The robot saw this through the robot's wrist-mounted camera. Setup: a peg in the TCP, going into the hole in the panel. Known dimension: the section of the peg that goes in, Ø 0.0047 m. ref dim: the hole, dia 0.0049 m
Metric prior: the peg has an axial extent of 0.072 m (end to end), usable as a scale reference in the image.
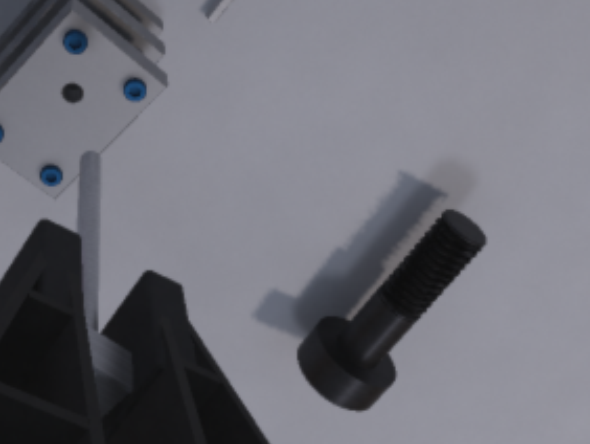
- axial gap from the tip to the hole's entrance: 27 mm
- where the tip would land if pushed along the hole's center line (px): (93, 100)
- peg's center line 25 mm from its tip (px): (88, 227)
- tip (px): (90, 160)
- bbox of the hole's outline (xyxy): [61, 83, 83, 102]
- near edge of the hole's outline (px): (72, 83)
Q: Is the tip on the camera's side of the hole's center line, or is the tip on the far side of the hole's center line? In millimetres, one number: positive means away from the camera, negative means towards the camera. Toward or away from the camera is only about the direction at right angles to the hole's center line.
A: 1
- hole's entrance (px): (72, 93)
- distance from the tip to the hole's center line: 5 mm
